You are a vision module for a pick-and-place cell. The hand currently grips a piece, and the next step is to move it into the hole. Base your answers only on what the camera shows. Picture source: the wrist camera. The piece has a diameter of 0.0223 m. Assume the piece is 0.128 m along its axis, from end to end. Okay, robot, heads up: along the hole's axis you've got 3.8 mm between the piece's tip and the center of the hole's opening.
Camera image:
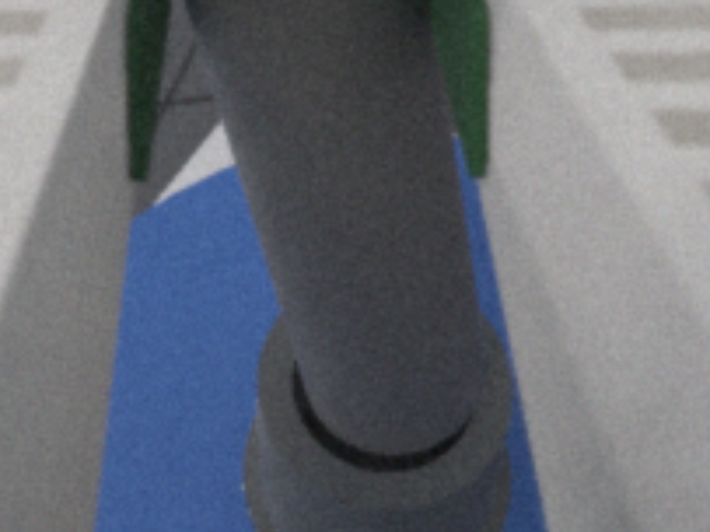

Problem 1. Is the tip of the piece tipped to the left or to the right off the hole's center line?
Right
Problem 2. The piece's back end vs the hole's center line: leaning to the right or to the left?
Left
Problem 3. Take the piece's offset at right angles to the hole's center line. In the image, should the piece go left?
Yes
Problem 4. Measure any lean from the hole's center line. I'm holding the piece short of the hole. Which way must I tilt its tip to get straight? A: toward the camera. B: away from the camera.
A
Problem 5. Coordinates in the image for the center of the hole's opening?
[384, 381]
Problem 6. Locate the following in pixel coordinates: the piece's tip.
[394, 364]
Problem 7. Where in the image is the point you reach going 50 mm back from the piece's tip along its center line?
[342, 138]
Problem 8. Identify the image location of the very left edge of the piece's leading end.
[304, 359]
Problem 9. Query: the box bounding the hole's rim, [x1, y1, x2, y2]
[292, 297, 476, 472]
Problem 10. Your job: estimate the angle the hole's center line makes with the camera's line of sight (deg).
26 deg
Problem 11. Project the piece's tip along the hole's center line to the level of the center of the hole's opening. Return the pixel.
[393, 378]
